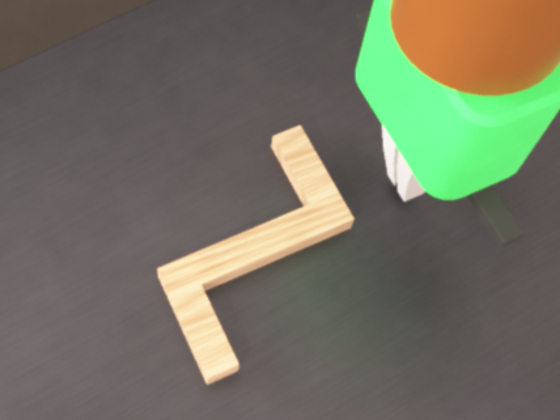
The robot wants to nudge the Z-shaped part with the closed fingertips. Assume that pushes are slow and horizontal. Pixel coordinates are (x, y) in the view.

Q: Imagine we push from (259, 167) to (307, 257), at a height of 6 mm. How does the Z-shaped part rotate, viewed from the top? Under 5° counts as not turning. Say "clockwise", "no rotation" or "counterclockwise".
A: clockwise
